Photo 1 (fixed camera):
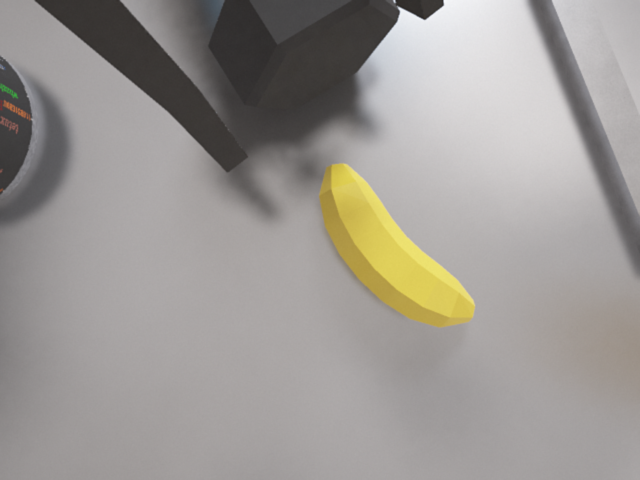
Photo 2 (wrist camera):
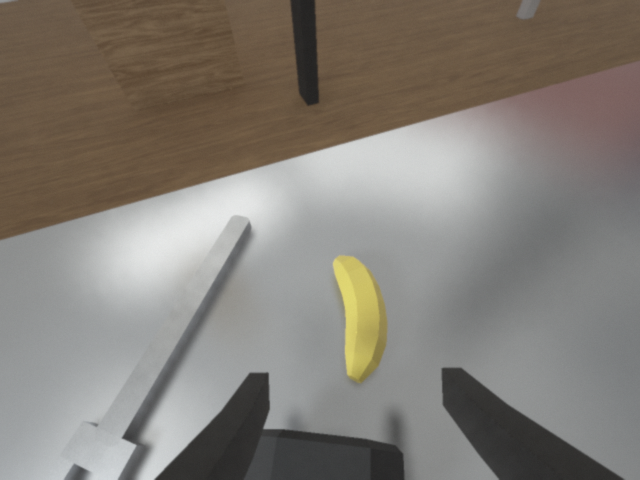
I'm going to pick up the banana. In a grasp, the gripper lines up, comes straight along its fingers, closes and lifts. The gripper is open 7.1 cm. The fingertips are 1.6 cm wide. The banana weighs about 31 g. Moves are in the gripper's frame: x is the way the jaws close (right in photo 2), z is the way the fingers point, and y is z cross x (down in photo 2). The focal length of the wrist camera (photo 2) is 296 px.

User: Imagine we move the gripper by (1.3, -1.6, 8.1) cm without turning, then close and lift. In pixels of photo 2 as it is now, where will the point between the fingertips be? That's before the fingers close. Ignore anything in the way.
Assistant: (361, 307)

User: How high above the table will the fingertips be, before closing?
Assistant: 0.9 cm

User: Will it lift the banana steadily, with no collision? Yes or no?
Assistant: Yes

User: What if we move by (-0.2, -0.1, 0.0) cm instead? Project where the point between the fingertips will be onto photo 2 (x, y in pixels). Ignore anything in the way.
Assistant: (350, 385)

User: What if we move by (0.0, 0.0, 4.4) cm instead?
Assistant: (347, 350)

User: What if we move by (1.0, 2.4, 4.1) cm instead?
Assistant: (367, 395)

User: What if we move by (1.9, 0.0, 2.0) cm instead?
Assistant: (391, 367)

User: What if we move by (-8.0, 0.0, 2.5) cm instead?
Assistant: (191, 368)

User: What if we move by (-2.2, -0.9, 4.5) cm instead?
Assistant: (307, 335)

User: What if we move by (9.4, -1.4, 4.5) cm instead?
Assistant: (514, 320)
